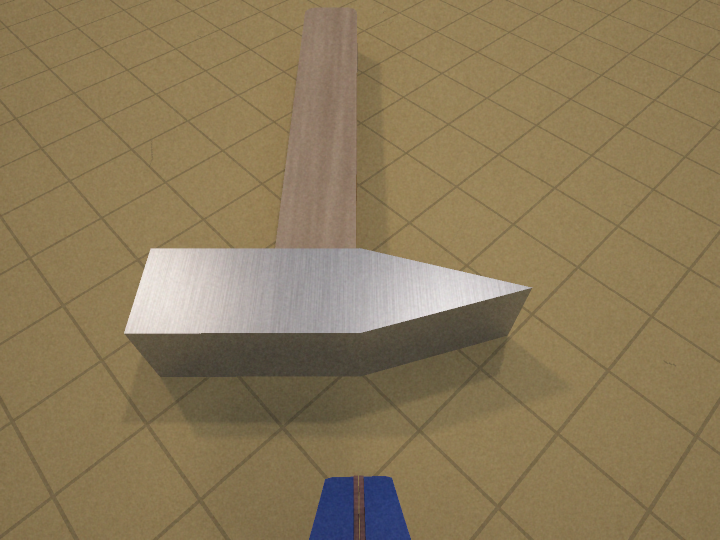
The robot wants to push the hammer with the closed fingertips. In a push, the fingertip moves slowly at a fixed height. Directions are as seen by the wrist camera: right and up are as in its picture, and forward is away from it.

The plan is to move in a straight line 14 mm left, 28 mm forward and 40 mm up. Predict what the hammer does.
It slides along with almost no turn.

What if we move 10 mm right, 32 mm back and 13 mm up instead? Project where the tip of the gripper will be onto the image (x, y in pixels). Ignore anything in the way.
(420, 487)
